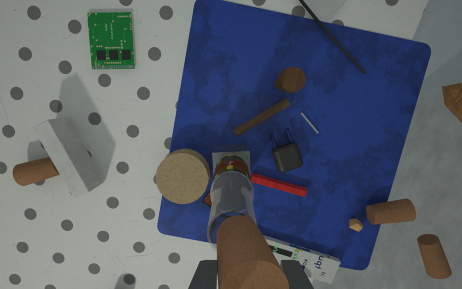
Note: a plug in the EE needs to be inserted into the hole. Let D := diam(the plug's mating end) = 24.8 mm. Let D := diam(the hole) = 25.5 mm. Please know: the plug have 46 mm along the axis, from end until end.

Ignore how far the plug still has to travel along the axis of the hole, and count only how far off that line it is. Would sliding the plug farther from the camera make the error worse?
No

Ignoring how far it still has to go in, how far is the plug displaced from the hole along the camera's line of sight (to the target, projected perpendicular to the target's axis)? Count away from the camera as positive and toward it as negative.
-2.1 mm

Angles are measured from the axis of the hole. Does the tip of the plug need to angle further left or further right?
Further right

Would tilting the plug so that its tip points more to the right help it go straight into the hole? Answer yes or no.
yes

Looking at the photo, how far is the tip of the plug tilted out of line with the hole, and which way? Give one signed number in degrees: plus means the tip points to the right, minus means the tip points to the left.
-6°

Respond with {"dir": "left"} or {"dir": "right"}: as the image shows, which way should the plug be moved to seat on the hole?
{"dir": "left"}

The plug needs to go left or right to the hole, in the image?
Left
